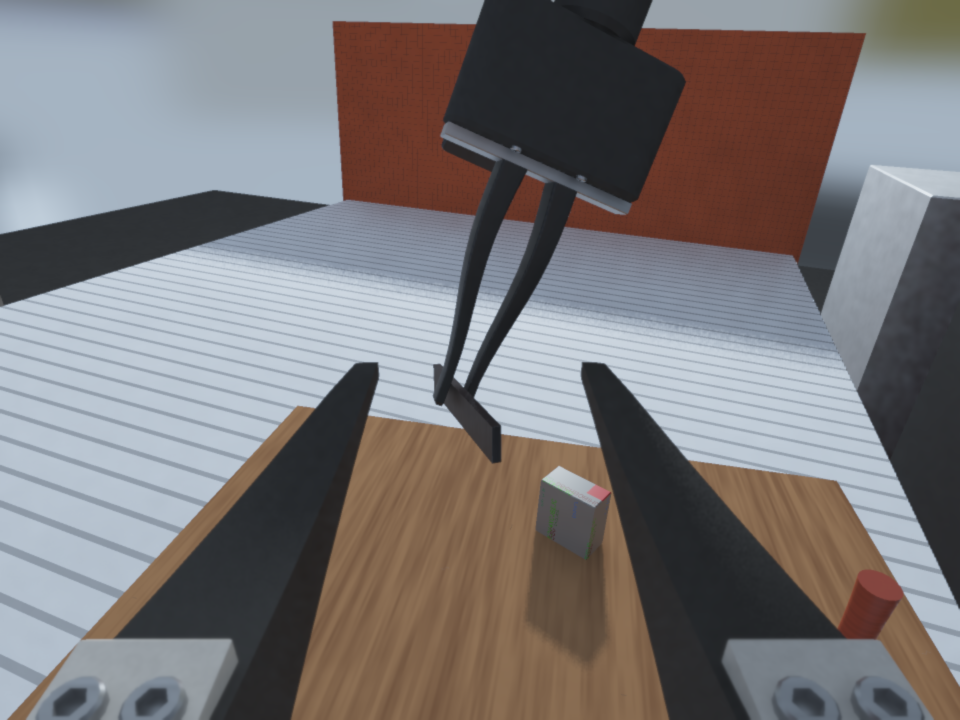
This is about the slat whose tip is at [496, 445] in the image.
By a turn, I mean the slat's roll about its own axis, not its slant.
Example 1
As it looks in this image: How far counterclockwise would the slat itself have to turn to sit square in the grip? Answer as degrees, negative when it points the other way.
-23

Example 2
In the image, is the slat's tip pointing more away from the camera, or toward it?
Toward

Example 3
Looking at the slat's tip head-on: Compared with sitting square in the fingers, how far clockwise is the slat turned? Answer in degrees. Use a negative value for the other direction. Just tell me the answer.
-23

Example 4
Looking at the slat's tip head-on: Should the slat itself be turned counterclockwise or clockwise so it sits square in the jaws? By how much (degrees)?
23 degrees clockwise
